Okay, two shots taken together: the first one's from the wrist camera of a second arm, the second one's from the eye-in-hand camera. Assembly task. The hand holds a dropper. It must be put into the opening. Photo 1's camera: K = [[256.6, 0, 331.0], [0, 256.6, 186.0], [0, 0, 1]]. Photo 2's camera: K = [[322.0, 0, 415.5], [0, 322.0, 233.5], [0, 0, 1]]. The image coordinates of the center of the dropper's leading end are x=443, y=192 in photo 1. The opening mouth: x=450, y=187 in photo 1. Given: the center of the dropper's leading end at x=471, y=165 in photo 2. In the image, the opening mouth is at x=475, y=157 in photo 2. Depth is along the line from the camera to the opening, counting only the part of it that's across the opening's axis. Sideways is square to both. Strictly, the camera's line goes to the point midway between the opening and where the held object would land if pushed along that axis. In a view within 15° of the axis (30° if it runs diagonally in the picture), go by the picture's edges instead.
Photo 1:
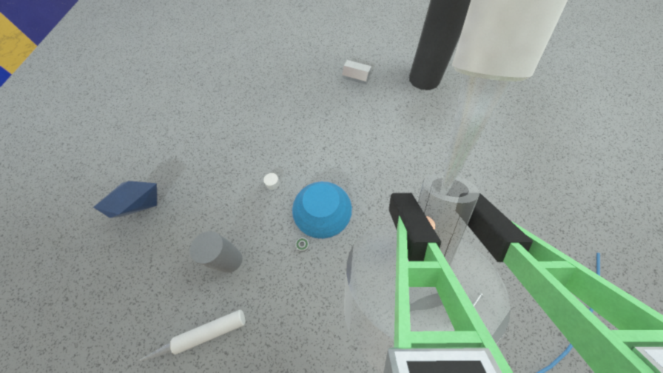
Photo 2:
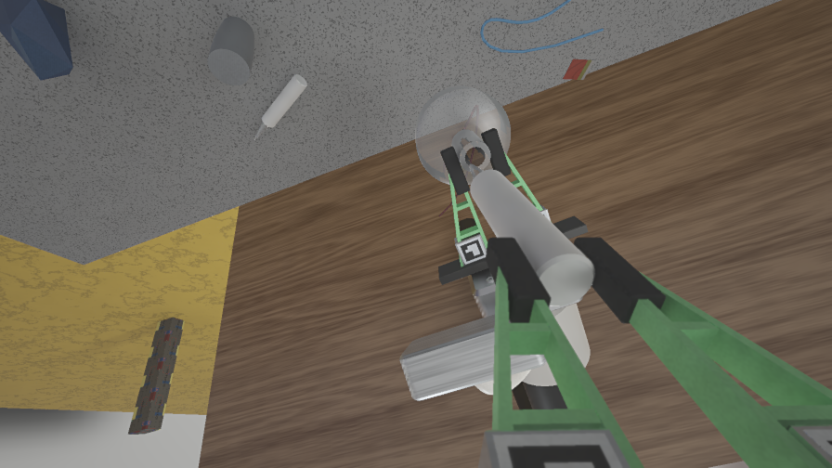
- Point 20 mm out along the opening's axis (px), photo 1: x=469, y=127
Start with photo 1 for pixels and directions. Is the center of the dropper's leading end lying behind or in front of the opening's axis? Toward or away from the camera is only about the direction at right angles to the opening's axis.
In front
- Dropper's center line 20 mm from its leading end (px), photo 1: x=466, y=132
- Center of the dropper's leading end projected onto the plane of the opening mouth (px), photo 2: x=471, y=165
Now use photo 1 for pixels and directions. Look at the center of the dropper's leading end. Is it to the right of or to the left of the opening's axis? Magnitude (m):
0.0013 m left
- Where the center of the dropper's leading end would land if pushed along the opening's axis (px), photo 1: x=443, y=193
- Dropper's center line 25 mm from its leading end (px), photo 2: x=482, y=180
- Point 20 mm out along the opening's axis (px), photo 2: x=482, y=167
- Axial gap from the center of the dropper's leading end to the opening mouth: 0.0002 m
